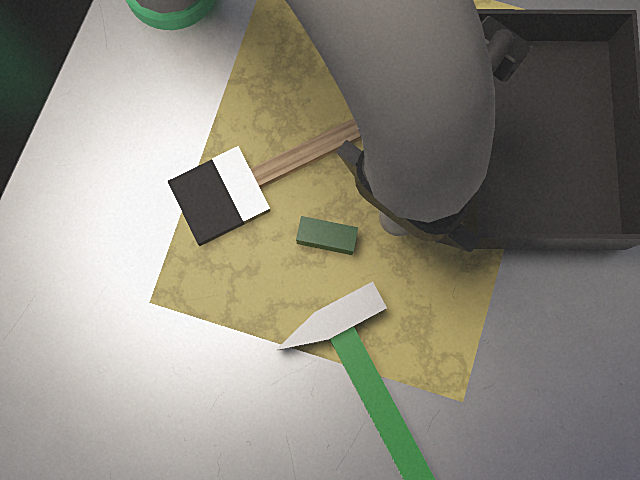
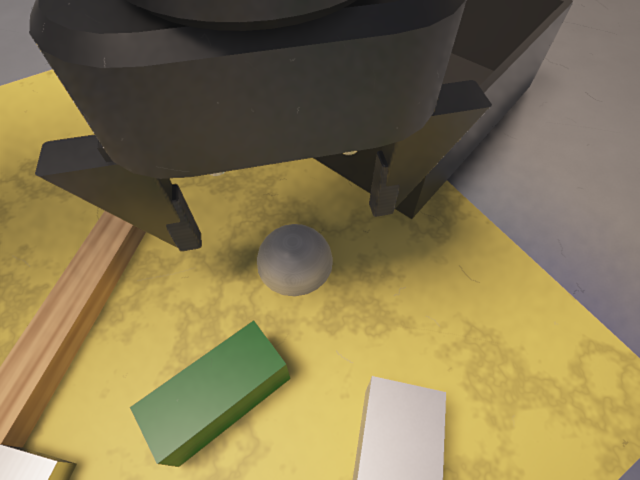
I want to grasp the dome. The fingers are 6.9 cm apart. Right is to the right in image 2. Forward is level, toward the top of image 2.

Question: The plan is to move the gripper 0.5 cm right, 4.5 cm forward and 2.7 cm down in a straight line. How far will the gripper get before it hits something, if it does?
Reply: About 2.2 cm
